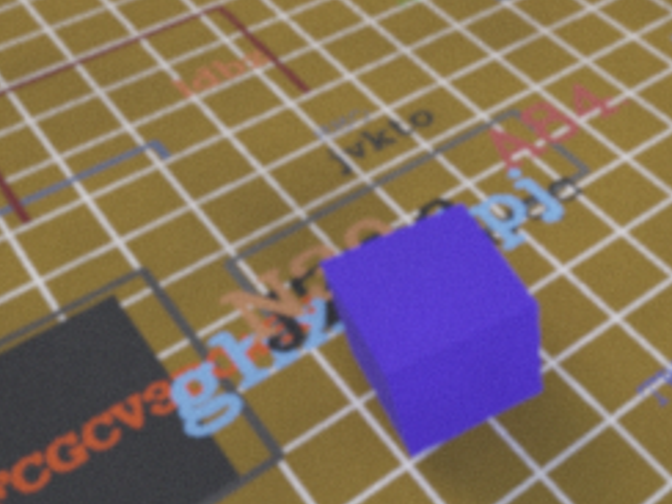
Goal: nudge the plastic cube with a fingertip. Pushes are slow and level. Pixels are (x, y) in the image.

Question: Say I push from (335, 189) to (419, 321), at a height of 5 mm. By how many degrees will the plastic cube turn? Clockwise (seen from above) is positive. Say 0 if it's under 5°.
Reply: 0
